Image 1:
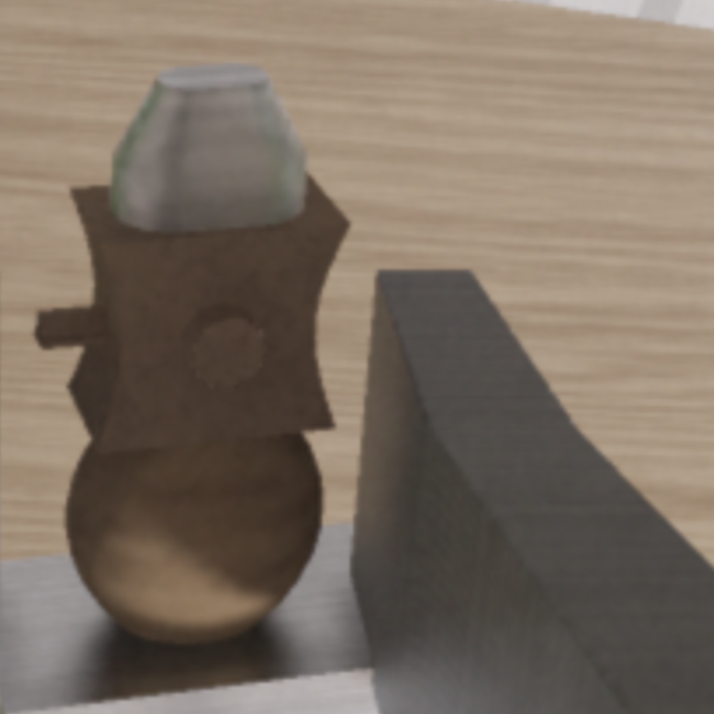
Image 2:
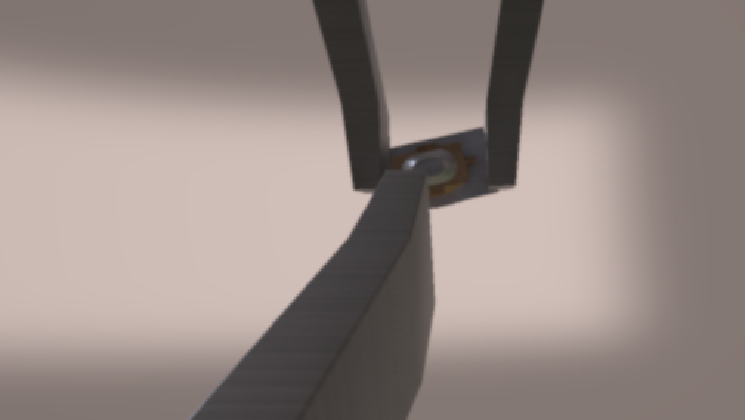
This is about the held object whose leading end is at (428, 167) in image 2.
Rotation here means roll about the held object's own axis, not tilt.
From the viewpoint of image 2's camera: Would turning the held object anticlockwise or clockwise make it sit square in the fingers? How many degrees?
Clockwise, 11.5 degrees
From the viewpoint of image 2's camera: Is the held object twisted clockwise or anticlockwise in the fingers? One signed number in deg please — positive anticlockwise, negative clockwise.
+11.5
